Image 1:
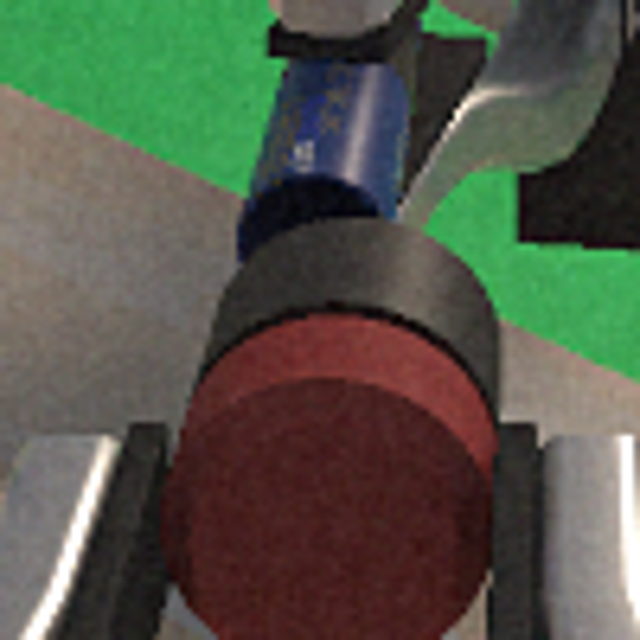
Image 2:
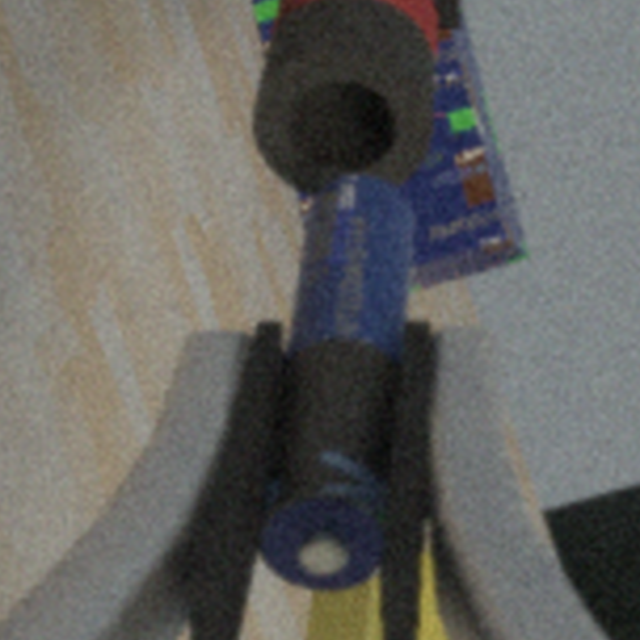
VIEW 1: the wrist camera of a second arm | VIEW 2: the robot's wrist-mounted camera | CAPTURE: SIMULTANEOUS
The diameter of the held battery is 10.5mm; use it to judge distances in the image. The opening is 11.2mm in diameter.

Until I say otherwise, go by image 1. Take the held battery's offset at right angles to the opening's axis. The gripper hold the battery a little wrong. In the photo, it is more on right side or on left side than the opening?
Left side
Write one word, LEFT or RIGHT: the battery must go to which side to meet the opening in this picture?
RIGHT
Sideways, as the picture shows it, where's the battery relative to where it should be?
Too far left
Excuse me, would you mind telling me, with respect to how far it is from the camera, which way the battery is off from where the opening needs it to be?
Too near the camera
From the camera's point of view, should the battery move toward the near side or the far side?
Toward the far side.
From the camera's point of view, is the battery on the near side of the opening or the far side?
The near side.
